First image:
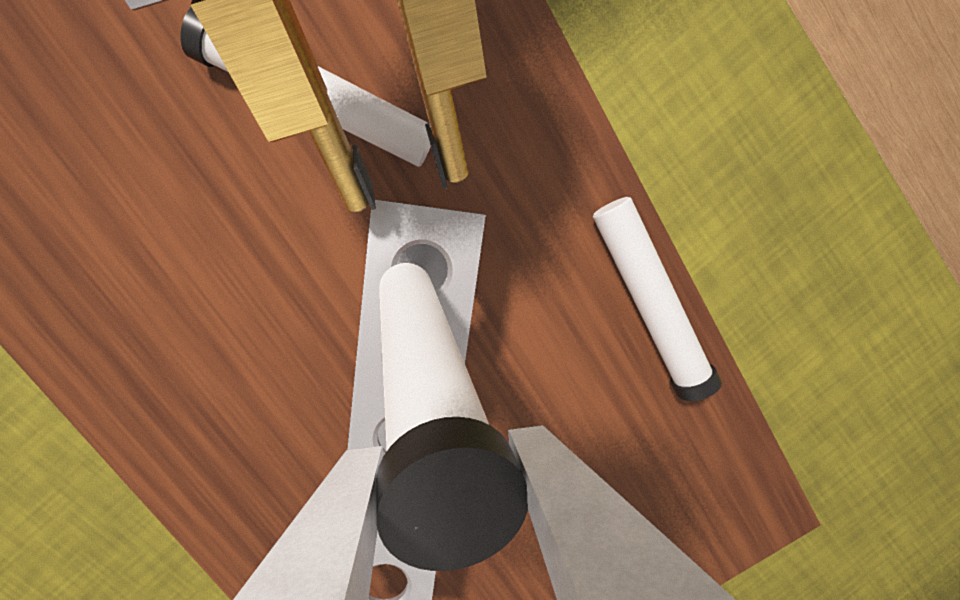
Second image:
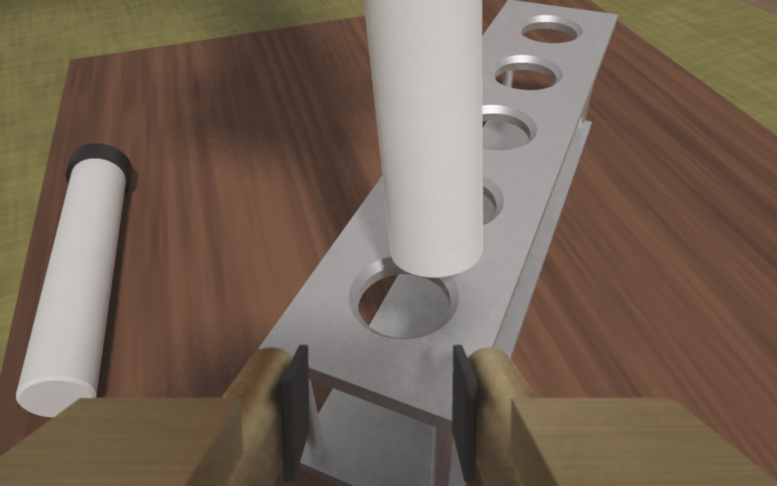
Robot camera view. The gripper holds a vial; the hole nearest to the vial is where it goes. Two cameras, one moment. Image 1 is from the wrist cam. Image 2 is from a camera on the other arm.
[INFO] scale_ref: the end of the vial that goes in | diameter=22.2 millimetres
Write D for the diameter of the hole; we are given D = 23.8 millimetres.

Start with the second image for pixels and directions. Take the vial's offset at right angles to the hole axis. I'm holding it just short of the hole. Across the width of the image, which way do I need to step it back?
To the left.
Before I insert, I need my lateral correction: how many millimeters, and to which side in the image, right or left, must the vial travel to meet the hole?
8.1 mm, left
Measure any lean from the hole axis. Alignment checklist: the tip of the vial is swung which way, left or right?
right
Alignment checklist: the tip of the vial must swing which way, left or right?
left
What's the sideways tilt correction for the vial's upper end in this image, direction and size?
Right, 4°
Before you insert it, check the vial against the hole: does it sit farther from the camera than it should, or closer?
Farther
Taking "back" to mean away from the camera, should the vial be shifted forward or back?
forward
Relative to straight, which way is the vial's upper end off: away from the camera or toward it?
Its upper end is off away from the camera.
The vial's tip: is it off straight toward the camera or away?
Toward, by 10°.
